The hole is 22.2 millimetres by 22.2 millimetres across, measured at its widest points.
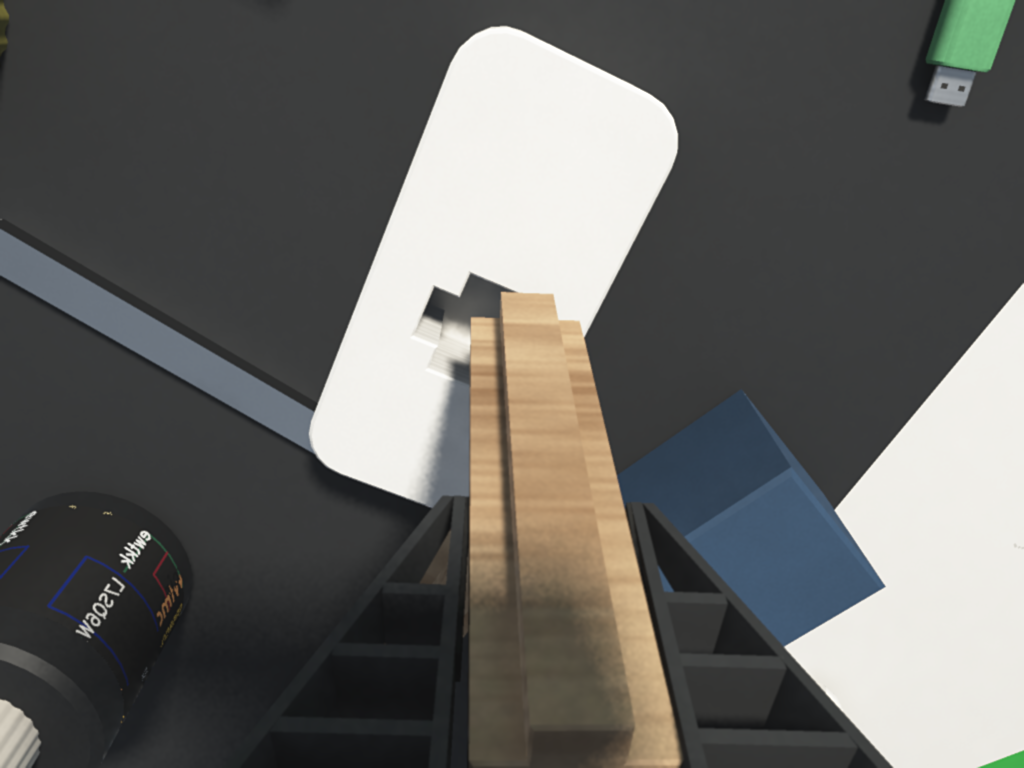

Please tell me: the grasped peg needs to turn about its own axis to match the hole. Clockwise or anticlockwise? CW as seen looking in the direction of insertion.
Clockwise

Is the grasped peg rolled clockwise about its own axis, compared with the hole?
No

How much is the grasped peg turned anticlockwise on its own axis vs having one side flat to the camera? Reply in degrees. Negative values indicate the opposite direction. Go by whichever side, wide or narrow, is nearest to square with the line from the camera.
-9

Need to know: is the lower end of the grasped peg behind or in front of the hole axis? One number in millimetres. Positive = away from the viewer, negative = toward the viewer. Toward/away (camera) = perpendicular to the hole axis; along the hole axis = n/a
-1.7

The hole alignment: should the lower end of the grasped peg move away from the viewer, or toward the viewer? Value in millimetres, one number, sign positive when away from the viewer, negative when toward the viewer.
1.7

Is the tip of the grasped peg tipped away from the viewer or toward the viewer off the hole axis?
Toward

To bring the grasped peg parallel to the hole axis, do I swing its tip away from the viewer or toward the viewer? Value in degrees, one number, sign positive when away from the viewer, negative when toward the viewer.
8

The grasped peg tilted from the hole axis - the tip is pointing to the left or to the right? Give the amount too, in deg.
Left, 2°

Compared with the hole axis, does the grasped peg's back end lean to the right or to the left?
Right
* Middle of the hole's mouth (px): (474, 333)
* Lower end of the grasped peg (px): (523, 340)
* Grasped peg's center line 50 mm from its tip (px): (542, 513)
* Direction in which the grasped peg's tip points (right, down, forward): [-0.04, -0.53, 0.85]
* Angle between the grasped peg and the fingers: 4°
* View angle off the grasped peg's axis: 29°
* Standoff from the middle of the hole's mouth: 8.0 mm
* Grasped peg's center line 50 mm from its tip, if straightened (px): (533, 473)
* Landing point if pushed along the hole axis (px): (522, 326)
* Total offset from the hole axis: 9.9 mm
